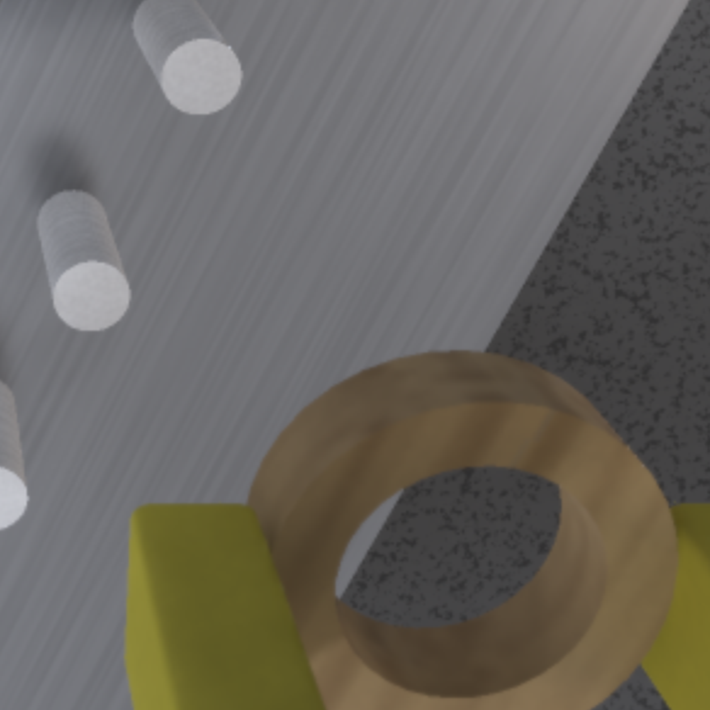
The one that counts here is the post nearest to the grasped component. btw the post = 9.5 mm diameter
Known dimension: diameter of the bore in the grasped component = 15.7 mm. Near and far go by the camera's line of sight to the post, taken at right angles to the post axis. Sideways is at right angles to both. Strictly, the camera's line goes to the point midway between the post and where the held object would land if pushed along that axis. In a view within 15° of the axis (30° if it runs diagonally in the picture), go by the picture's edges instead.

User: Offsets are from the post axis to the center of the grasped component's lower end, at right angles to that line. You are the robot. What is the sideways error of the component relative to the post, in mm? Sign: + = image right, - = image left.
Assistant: -2.2 mm

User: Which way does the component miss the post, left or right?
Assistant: left
